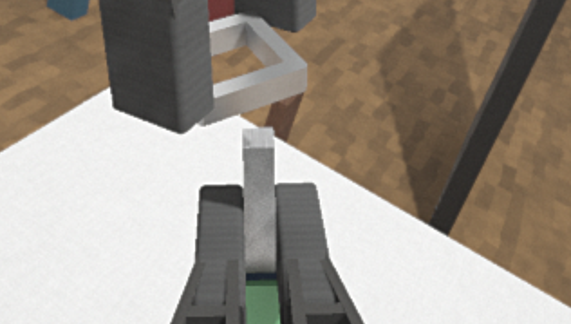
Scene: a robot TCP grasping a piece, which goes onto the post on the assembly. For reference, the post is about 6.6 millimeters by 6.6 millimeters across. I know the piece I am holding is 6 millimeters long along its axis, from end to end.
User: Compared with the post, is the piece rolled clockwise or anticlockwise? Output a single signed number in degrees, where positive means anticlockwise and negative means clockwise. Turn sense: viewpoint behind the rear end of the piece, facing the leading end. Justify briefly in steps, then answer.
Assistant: Across its leading end, its midline runs from (176, 93) to (279, 60)
Matched to the post, that would run from (172, 77) to (286, 75)
So it's rolled about 26° anticlockwise
Answer: 26
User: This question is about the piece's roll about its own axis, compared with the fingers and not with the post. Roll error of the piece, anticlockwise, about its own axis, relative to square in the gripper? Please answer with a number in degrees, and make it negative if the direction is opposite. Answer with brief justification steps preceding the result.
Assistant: Across its leading end, its midline runs from (176, 93) to (279, 60)
Square in the fingers, that would run from (195, 108) to (258, 47)
So it's rolled about 31° clockwise
Answer: -31
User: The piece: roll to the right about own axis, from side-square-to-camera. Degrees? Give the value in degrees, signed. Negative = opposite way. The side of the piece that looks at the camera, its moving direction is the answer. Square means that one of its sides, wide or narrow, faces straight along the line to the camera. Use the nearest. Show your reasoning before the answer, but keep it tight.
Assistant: Across its leading end, its midline runs from (176, 93) to (279, 60)
Square to the camera, that would run from (172, 78) to (286, 74)
So it's rolled about 25° to the right
Answer: 25
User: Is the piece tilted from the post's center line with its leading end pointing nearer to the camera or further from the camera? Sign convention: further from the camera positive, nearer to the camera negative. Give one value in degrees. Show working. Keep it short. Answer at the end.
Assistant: Leading end at (229, 76)
10 mm back along its center line: (228, 33)
If it were straight, that would be at (228, 31)
The difference has a component of 2.5 px nearer to the camera
At about 2.47 px/mm, that's 2.5 / 2.47 = 1.0 mm
Its rear end leans asin(1.0 / 10) = 6° that way, so its leading end points further from the camera
Answer: 6
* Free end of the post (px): (257, 137)
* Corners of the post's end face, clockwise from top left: (241, 128), (273, 127), (274, 147), (242, 148)
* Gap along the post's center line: 15.4 mm
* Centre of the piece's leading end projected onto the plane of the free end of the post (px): (231, 141)
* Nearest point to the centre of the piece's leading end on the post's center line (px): (257, 73)
